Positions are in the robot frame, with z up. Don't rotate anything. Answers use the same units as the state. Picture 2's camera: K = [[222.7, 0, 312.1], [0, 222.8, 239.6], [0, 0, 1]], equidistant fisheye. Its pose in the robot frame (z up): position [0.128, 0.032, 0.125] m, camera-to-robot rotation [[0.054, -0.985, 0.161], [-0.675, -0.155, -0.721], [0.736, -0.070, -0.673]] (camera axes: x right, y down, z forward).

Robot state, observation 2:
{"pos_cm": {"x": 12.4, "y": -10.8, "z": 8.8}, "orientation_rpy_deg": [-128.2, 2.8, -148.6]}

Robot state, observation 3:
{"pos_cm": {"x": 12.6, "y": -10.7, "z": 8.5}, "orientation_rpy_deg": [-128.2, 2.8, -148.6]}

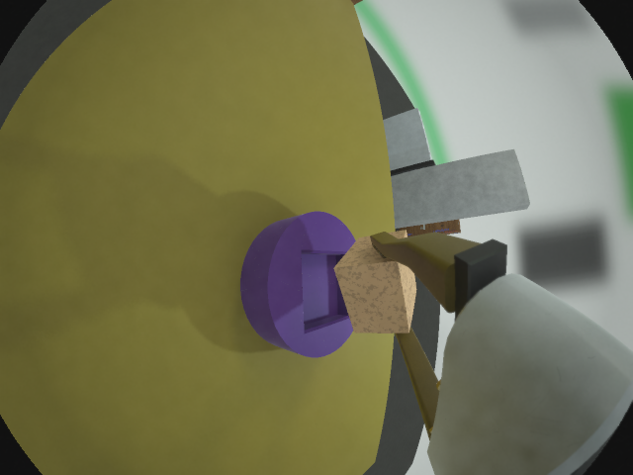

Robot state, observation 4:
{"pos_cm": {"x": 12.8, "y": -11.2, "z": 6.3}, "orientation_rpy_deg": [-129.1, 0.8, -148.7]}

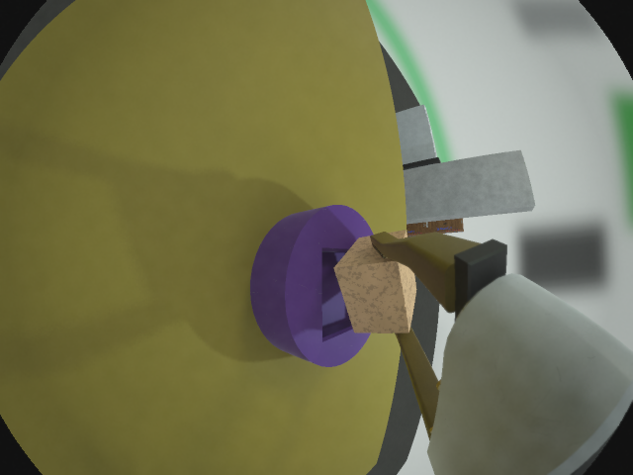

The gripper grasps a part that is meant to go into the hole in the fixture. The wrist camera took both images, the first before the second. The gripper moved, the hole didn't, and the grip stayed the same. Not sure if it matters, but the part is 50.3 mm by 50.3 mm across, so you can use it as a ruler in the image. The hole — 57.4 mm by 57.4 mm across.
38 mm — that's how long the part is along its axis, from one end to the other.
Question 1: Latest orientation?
[-129.1, 0.8, -148.7]
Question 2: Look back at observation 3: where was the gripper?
{"x": 12.6, "y": -10.7, "z": 8.5}
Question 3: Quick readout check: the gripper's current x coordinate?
12.8 cm
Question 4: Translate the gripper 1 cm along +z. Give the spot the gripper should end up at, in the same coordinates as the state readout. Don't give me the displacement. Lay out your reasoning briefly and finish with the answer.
Now at {"x": 12.8, "y": -11.2, "z": 6.3}
Move by {"x": 0.0, "y": 0.0, "z": 1.0}
x: 12.8 + 0.0 = 12.8
y: -11.2 + 0.0 = -11.2
z: 6.3 + 1.0 = 7.3
Answer: {"x": 12.8, "y": -11.2, "z": 7.3}
